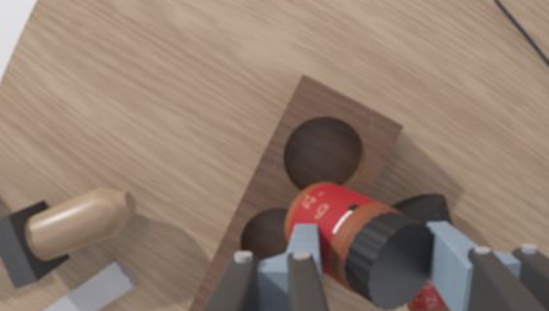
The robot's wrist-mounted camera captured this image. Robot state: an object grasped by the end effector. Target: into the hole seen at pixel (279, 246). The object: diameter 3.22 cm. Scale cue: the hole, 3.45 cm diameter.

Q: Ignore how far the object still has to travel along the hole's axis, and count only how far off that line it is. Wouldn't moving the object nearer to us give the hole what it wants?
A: No
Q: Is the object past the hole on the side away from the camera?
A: No
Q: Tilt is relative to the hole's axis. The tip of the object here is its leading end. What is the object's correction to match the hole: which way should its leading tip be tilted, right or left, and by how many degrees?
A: Right, 33 degrees
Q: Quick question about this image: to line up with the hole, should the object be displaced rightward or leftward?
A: It should be displaced leftward.
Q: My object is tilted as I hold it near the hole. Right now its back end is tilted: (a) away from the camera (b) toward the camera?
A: a
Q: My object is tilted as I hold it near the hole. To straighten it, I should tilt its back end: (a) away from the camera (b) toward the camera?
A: b
